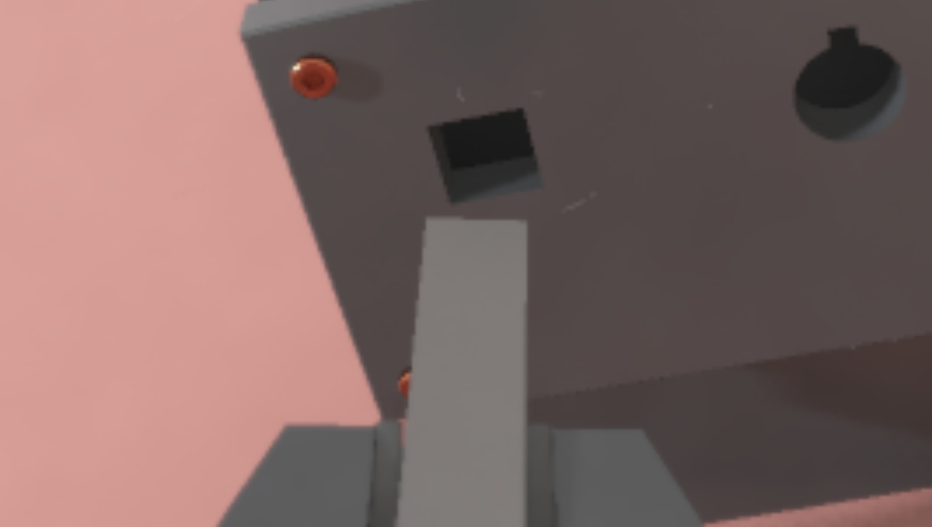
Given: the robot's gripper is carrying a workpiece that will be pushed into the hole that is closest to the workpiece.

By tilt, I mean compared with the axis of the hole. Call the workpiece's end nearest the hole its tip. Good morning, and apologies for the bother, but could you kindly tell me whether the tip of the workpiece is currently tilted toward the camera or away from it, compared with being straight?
Away
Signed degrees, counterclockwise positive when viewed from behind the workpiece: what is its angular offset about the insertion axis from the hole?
-14
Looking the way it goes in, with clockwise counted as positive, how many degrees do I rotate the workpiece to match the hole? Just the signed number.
-14
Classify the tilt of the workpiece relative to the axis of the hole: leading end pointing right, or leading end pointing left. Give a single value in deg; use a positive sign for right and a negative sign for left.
1
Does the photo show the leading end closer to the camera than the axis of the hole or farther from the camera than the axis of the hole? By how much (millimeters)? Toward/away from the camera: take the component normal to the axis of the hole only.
2.9 mm closer
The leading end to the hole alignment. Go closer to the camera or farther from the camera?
farther
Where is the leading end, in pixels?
(475, 260)
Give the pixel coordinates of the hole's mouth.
(486, 157)
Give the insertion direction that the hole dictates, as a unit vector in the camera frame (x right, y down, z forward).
[0.01, -0.67, 0.74]
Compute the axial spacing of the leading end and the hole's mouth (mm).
19.7
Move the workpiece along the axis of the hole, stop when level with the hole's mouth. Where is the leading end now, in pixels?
(478, 130)
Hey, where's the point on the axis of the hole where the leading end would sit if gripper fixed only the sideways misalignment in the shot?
(483, 288)
